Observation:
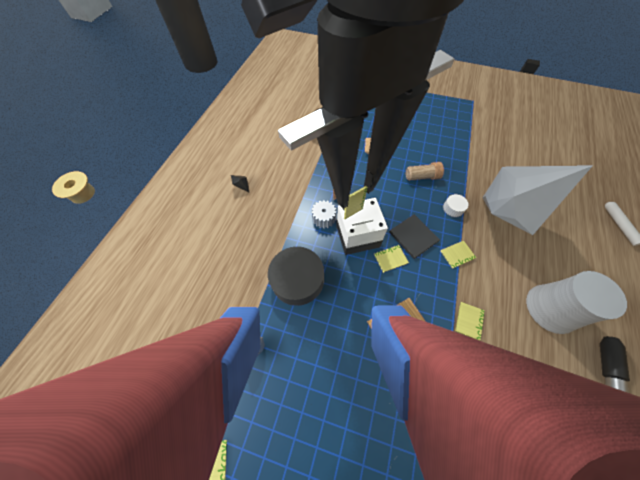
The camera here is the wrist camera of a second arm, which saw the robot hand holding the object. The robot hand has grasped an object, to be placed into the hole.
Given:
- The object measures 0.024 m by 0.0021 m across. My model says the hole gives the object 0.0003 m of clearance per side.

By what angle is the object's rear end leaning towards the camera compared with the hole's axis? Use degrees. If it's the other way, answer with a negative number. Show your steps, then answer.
If it were straight, the object would be seen about 33° from end-on
It's seen about 40° from end-on
Its rear end leans 40 - 33 = 7° further from the camera, so its bottom points nearer to the camera
Answer: -7
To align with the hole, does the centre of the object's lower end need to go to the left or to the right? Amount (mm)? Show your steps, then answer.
Bottom at (353, 214), hole at (363, 222)
Gap along the axis ≈ 12.0 mm
Pushed straight in, it lands at (352, 220)
Its miss has a component of 10.9 px to the left
Scale that way ≈ 0.96 px/mm
Offset = 10.9 / 0.96 = 11.4 mm
Answer: right, 11.4 mm
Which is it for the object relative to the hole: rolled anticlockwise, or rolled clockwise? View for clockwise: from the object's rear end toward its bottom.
anticlockwise
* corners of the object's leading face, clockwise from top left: (343, 218), (361, 208), (363, 209), (344, 220)
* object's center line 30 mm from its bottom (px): (356, 193)
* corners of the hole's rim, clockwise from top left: (351, 224), (373, 219), (374, 221), (352, 226)
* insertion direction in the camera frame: [0.02, 0.45, 0.89]
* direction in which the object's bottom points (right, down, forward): [0.01, 0.56, 0.83]
